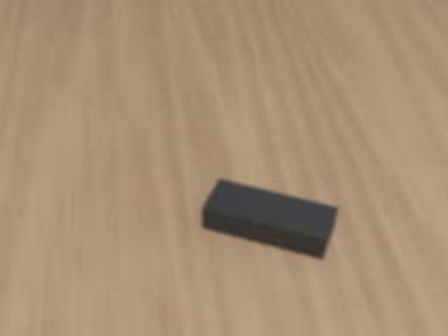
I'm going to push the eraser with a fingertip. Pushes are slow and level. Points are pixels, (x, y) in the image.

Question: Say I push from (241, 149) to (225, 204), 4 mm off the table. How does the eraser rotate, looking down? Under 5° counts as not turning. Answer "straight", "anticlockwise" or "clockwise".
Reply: anticlockwise
